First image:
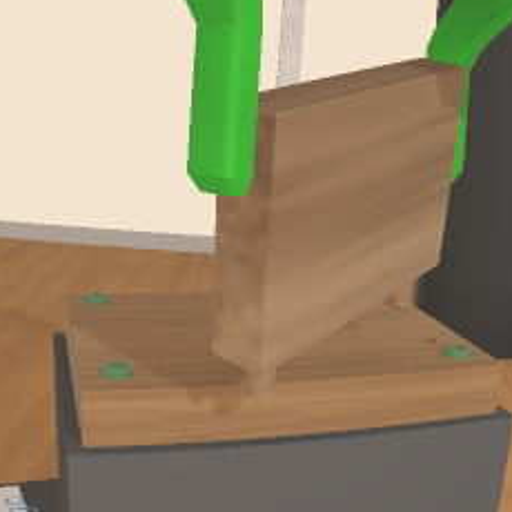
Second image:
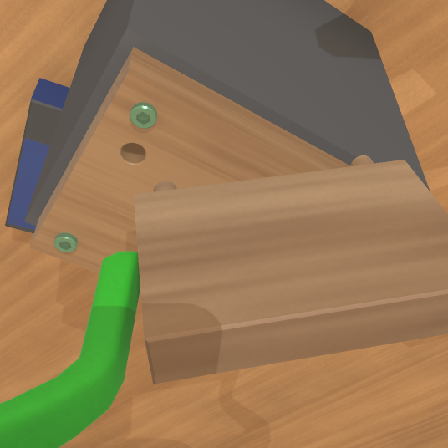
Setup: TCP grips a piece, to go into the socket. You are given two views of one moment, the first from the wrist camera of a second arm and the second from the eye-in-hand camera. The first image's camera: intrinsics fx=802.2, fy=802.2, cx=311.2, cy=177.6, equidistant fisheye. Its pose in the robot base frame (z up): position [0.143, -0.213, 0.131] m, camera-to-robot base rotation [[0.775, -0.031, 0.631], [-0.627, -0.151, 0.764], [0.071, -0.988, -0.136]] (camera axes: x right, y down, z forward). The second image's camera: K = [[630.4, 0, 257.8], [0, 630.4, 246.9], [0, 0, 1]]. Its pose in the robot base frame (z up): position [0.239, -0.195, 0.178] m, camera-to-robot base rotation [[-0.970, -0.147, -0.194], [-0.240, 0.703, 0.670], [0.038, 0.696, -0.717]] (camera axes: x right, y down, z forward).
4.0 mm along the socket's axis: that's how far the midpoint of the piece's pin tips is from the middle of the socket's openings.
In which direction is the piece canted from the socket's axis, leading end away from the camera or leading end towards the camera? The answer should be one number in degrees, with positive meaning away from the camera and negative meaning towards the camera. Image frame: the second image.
7.5
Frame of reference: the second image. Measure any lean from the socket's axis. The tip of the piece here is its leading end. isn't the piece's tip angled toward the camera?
no
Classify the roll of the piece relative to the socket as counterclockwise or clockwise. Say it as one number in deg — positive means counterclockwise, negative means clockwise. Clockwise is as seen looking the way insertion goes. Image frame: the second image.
34.4
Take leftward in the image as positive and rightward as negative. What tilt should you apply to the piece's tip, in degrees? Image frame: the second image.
-9.1°
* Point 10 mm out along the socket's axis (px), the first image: (332, 286)
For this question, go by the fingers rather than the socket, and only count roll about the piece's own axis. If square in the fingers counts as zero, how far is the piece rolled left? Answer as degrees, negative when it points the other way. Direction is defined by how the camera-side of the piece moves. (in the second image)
1.0
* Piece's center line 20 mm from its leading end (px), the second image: (291, 242)
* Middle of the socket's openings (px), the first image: (327, 345)
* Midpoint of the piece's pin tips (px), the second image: (264, 176)
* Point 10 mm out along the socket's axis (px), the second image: (218, 230)
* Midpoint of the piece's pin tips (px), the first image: (335, 345)
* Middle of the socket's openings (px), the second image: (218, 194)
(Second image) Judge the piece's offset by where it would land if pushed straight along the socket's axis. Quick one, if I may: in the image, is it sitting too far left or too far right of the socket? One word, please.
right
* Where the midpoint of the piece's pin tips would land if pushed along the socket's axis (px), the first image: (333, 370)
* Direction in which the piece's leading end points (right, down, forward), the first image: [-0.08, 0.94, 0.34]
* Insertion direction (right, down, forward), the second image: [-0.04, -0.70, 0.72]
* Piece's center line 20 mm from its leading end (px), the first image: (348, 221)
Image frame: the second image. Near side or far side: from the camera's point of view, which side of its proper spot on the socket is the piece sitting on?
Near side
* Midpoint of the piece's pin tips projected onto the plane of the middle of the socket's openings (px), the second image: (263, 162)
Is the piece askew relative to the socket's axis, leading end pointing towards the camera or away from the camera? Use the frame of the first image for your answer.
Away
